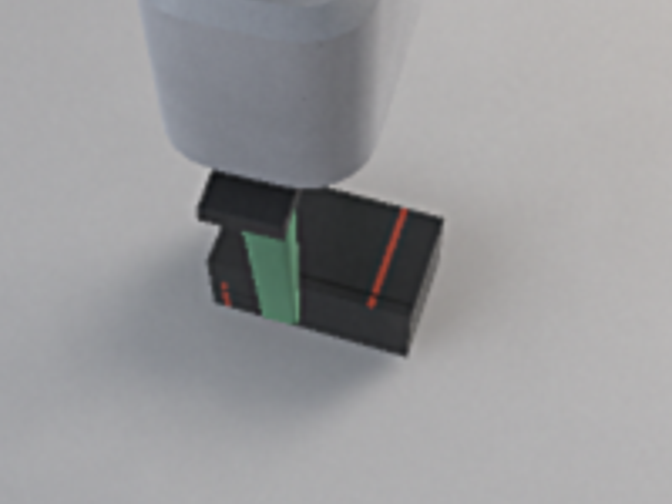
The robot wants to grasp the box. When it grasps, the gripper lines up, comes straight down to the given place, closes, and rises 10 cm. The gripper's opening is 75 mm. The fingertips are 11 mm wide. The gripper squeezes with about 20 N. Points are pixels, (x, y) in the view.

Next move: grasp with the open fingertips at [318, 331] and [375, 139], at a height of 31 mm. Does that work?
No
